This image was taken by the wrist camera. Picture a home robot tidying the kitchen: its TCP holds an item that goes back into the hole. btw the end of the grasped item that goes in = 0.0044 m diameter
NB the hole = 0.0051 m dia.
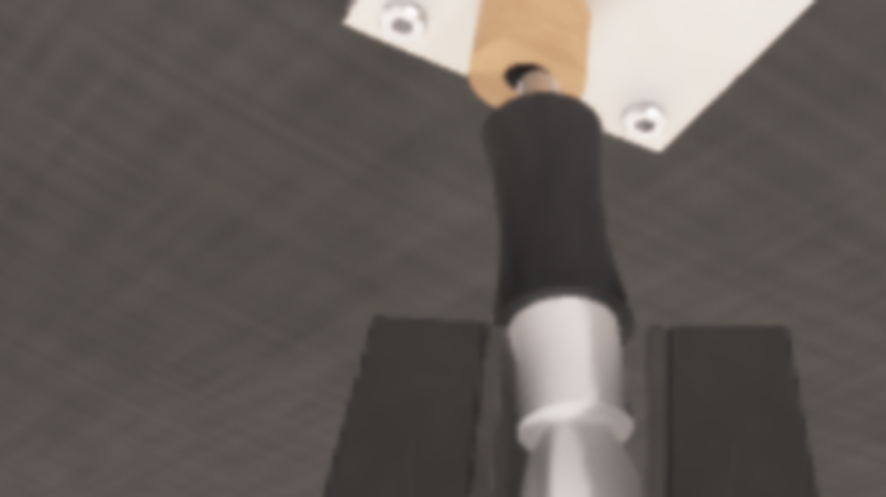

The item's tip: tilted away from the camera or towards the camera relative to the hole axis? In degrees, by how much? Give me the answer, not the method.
away, 8 degrees

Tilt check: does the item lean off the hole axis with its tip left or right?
left

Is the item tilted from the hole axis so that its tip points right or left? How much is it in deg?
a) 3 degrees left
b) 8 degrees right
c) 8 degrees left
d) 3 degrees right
c

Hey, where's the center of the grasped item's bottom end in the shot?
[537, 82]

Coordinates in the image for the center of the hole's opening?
[527, 78]

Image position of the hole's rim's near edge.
[529, 63]

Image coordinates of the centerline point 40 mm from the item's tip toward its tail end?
[571, 399]

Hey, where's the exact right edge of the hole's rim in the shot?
[551, 81]

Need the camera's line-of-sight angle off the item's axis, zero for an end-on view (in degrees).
42 degrees

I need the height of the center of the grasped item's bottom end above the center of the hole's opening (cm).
0.0 cm

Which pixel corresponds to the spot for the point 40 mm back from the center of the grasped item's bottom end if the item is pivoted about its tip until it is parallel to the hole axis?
[503, 426]

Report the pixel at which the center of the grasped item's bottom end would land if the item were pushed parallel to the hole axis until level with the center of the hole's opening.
[537, 78]
